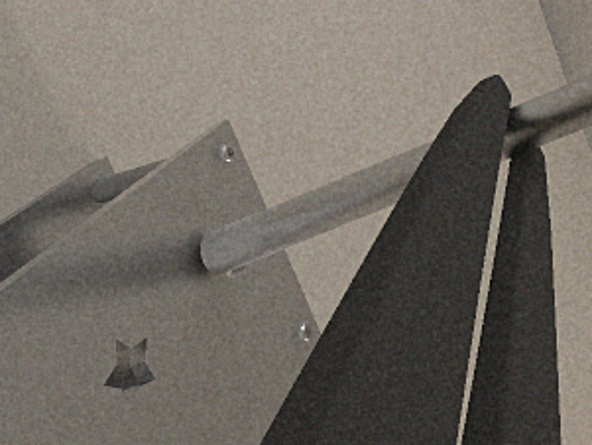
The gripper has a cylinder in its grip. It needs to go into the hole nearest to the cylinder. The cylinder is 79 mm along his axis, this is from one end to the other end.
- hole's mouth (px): [232, 255]
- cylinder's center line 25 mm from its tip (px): [331, 205]
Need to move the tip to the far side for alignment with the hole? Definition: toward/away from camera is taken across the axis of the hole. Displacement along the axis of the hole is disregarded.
yes
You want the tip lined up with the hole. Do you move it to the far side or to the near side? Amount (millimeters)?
6.8 mm to the far side
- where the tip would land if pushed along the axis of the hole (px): [209, 254]
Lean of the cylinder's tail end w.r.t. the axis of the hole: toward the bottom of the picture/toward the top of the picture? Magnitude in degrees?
6° up
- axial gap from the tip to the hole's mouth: 1.5 mm
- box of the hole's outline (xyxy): [218, 233, 246, 277]
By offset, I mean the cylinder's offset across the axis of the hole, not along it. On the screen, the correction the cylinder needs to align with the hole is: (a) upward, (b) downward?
(b) downward
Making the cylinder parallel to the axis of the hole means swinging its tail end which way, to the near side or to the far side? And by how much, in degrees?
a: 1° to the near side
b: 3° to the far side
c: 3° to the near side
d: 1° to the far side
b
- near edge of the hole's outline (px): [219, 259]
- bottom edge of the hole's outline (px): [236, 277]
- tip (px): [216, 252]
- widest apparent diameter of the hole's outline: 44 px
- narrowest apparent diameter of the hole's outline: 27 px
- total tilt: 6°
